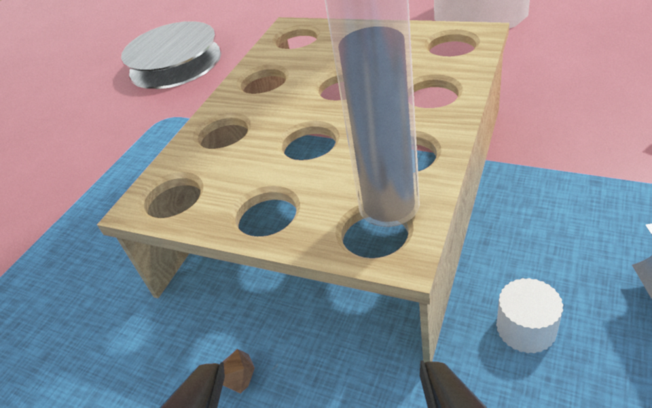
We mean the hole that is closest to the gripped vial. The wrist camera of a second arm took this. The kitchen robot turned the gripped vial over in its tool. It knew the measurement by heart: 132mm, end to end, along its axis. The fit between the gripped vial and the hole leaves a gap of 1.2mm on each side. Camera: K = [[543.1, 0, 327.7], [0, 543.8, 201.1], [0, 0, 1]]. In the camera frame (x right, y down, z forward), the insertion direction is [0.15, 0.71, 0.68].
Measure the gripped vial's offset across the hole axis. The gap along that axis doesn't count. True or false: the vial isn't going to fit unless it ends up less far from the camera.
True

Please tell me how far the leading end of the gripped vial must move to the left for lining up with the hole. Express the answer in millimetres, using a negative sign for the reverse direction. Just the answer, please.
7.1

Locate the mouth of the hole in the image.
(374, 228)

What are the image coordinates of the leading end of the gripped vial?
(389, 206)

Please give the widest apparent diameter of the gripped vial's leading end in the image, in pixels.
55 px

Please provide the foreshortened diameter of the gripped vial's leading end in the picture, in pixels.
38 px

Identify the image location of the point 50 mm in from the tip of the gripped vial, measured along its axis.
(377, 102)

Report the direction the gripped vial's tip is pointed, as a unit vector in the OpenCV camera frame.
[0.15, 0.71, 0.68]

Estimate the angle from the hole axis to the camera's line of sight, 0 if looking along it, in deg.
43°

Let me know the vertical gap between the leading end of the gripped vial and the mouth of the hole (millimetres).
2.5 mm

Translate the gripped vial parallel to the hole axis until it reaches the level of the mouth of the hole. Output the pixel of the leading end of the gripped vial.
(389, 210)
